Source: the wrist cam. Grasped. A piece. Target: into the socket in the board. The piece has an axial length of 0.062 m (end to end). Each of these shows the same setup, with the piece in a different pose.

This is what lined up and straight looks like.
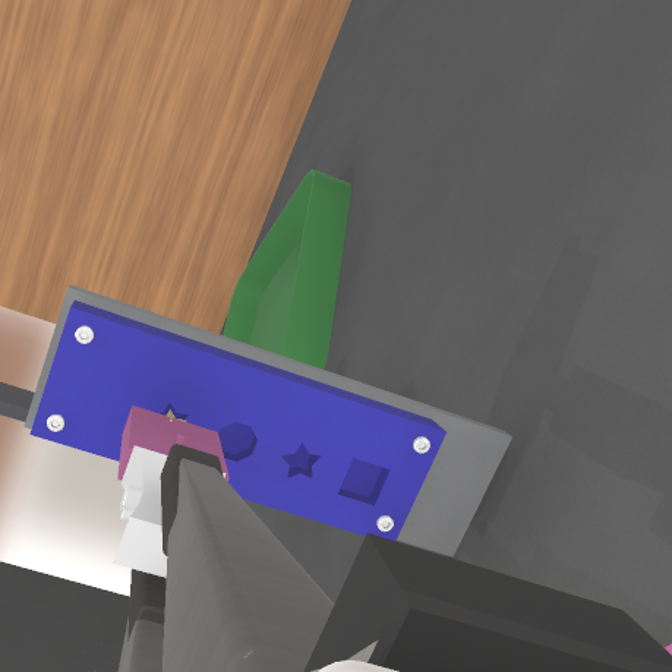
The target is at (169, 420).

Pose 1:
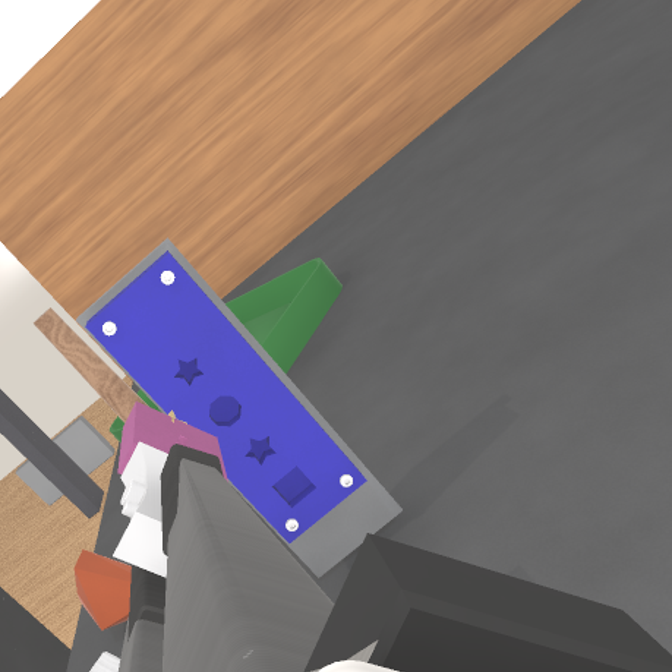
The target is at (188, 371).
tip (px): (169, 425)
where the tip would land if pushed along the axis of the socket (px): (162, 374)
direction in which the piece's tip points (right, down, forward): [-0.06, -0.25, 0.97]

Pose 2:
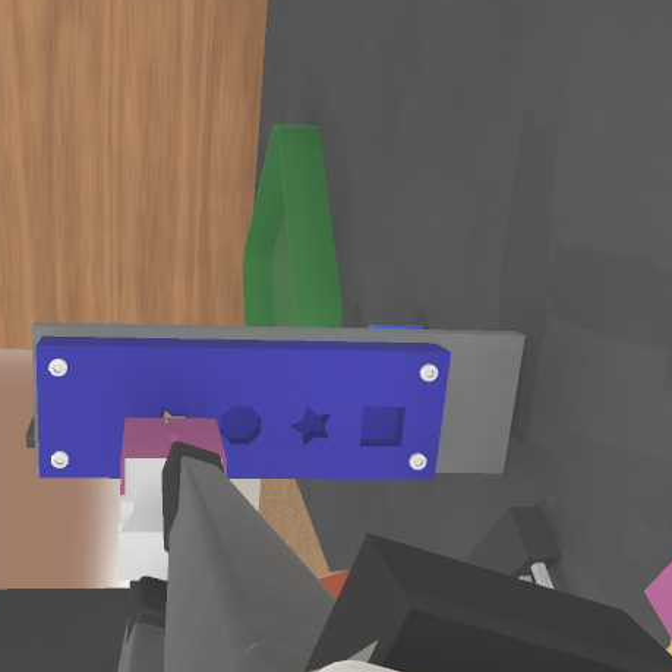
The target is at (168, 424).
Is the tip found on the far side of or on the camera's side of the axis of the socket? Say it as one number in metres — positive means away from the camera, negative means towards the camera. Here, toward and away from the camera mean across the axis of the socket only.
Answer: 0.0000
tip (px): (169, 425)
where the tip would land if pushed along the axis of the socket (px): (169, 424)
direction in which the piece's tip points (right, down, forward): [-0.06, -0.25, 0.97]

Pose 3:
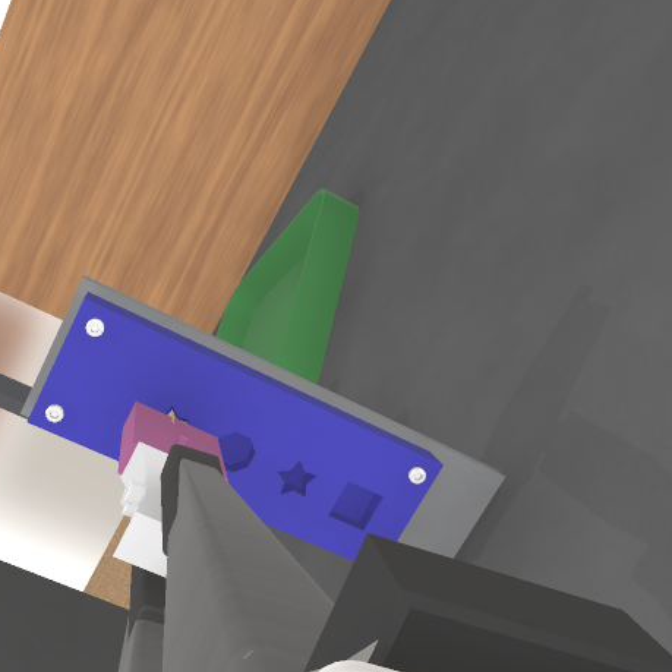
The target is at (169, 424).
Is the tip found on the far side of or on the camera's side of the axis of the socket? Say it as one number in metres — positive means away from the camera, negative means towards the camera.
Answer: 0.0000
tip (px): (169, 425)
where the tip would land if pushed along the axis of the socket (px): (169, 424)
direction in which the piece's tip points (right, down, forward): [-0.06, -0.25, 0.97]

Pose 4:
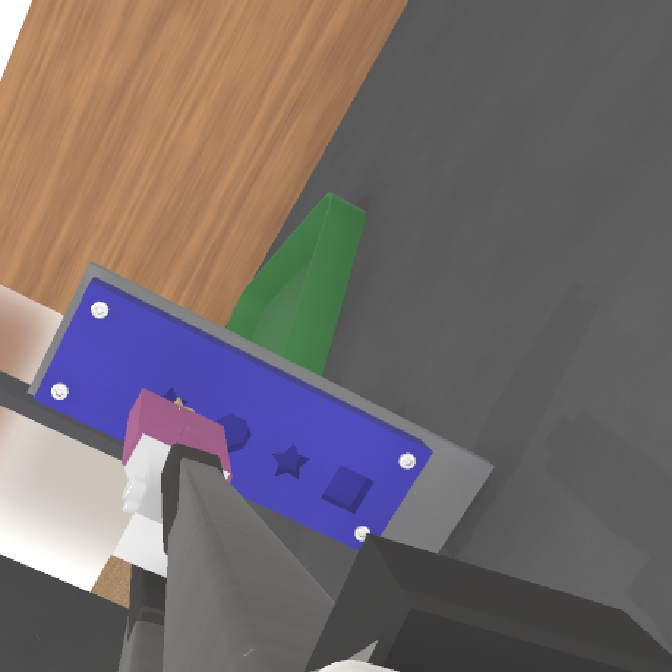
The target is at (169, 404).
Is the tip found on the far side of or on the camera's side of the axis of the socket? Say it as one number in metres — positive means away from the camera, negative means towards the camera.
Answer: -0.0012
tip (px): (176, 411)
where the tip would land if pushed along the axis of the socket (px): (176, 400)
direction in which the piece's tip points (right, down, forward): [-0.03, -0.31, 0.95]

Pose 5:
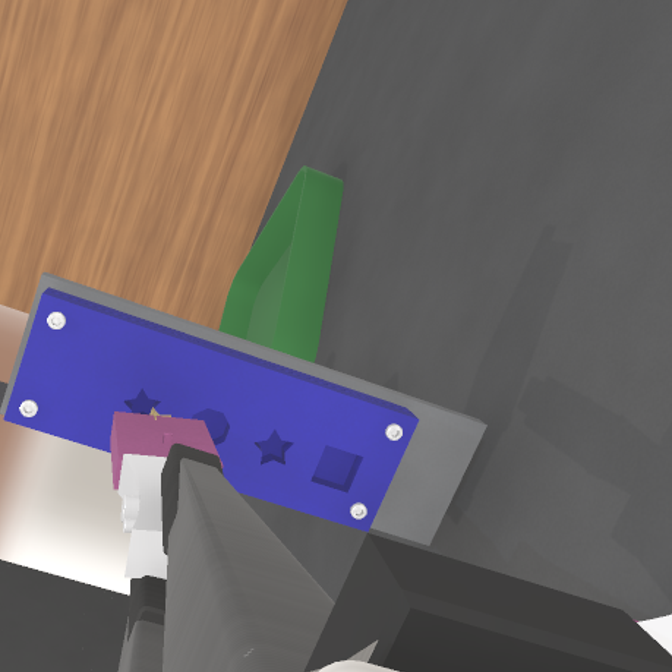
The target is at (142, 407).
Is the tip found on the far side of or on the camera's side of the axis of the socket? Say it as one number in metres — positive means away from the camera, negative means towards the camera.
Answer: 0.0021
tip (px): (155, 422)
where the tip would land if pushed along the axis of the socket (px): (155, 415)
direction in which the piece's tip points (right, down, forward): [-0.15, -0.27, 0.95]
